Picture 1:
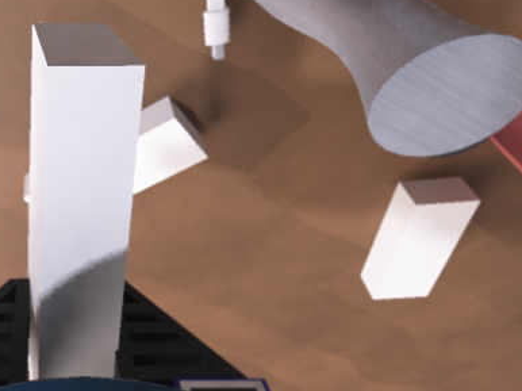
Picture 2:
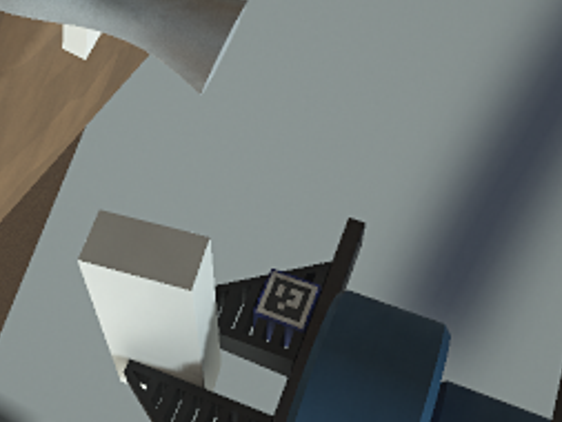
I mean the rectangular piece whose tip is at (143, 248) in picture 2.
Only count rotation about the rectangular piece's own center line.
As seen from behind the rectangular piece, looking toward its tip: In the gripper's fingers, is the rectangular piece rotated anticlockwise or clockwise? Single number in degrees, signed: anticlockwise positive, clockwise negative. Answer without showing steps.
-6
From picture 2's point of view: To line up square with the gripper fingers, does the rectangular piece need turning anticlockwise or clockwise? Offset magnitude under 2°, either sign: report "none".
Clockwise
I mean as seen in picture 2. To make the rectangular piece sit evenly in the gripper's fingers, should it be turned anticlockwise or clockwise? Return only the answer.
Clockwise
